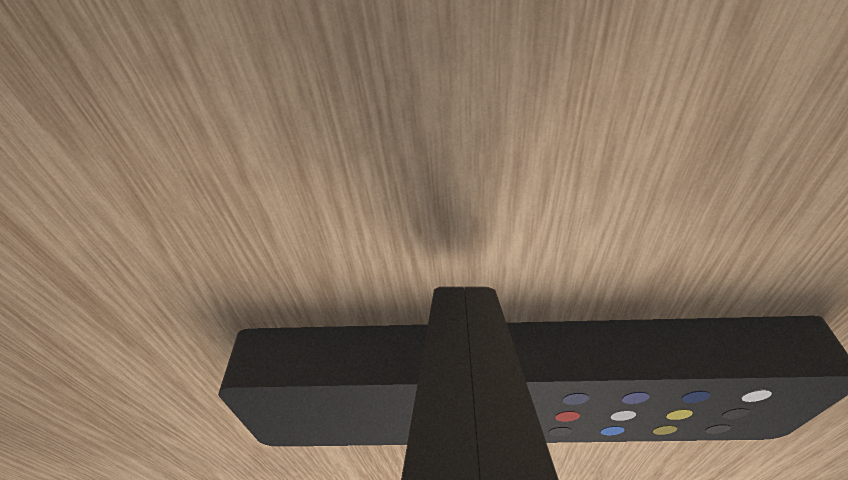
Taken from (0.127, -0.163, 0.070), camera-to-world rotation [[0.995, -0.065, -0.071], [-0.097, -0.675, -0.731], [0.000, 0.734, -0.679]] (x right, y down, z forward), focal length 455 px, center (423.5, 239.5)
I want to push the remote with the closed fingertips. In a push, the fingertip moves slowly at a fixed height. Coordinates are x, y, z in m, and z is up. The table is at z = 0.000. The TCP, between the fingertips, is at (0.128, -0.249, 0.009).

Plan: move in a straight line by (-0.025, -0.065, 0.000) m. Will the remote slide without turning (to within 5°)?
No
